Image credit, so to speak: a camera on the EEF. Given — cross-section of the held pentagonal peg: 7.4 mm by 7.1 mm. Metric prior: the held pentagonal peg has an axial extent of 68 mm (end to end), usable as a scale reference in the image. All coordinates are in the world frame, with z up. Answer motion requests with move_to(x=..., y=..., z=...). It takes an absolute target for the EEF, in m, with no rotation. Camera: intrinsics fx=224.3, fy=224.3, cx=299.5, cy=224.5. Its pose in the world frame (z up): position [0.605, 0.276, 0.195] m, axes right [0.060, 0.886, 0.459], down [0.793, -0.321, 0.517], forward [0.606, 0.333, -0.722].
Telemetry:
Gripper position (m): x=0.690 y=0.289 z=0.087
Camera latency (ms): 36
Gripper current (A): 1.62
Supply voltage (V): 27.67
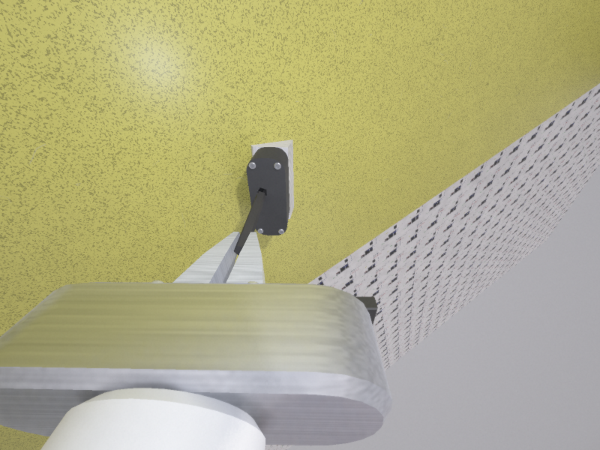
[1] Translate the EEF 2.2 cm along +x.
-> move_to(x=0.712, y=0.289, z=0.087)

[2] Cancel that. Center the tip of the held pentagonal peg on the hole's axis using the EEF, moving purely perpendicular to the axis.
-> move_to(x=0.690, y=0.289, z=0.087)
